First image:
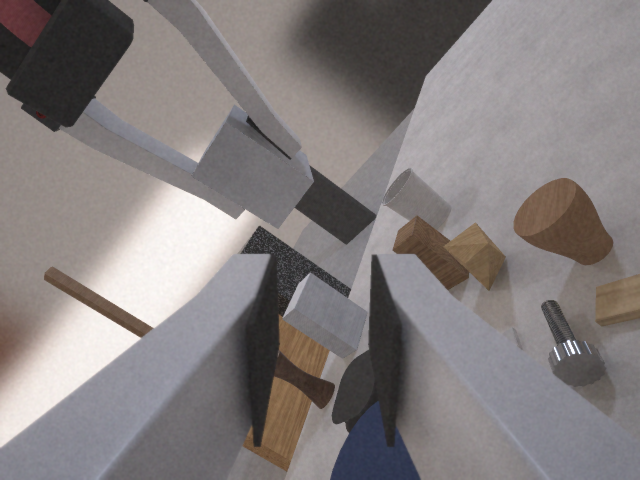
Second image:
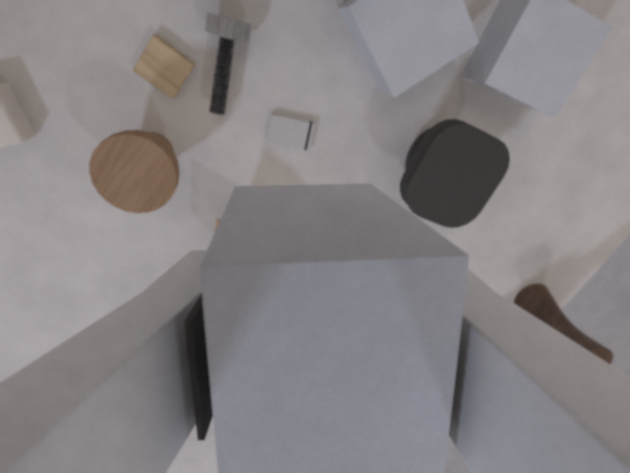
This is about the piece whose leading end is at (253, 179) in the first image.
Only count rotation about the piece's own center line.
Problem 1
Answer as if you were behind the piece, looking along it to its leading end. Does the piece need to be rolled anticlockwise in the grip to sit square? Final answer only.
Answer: yes
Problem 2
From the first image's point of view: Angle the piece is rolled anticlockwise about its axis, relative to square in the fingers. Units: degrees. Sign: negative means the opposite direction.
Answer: 7
